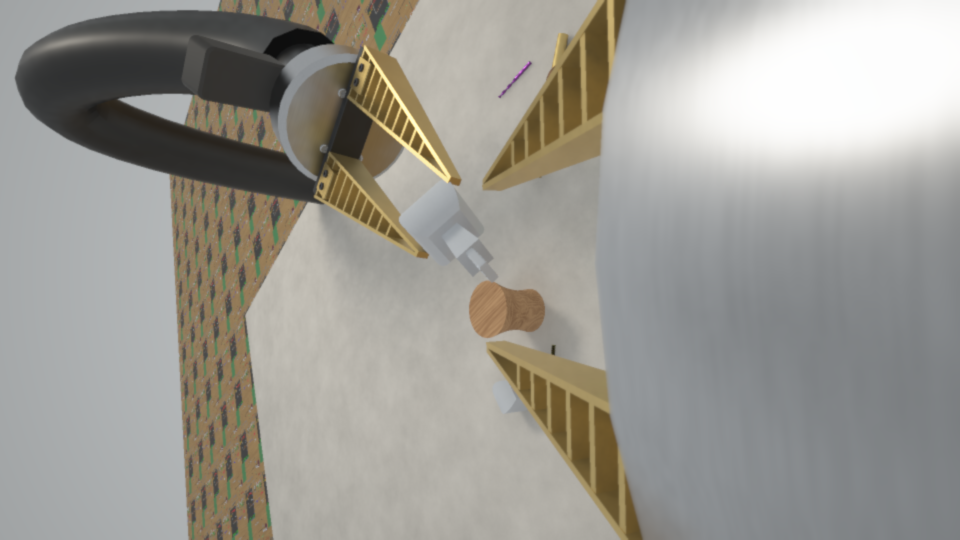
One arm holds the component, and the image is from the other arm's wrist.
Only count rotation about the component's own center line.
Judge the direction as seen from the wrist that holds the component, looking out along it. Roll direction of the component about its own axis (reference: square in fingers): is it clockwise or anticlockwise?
Anticlockwise
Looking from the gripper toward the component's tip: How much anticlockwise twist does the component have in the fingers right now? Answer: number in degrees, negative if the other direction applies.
31
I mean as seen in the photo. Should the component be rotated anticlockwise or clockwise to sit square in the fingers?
Anticlockwise
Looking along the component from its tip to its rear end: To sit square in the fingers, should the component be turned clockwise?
No
